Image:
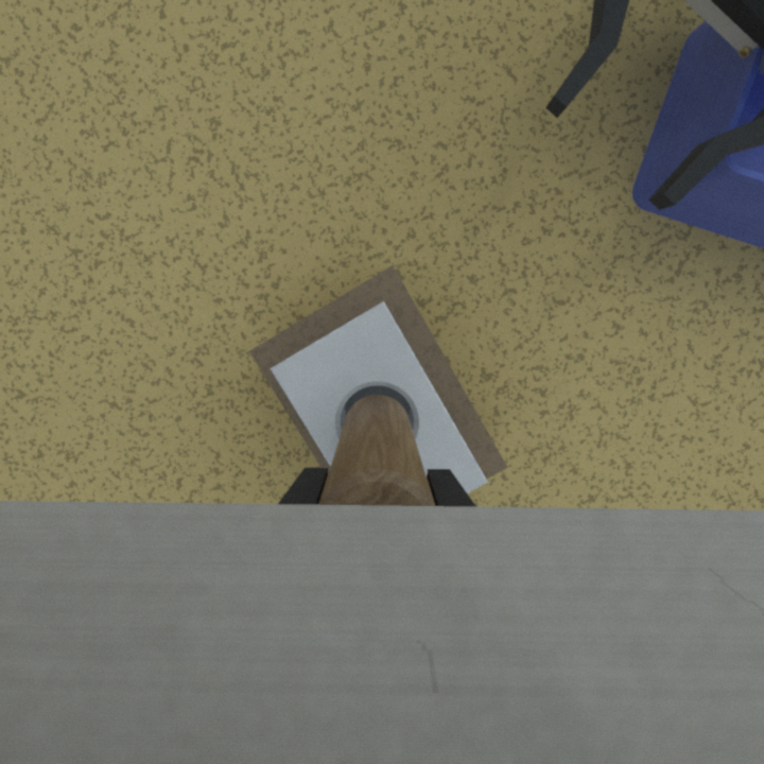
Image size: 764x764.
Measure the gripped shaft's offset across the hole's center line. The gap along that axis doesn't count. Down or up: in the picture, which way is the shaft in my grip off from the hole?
down
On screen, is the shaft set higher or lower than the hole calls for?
lower
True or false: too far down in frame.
True
